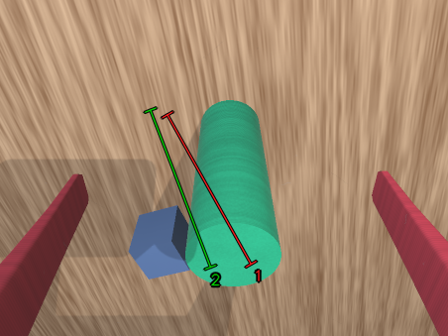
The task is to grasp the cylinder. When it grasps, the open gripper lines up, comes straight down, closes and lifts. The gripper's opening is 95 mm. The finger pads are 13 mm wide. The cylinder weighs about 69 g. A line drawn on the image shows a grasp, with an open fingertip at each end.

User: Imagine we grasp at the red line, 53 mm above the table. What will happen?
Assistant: It's held firmly, and lifts cleanly.
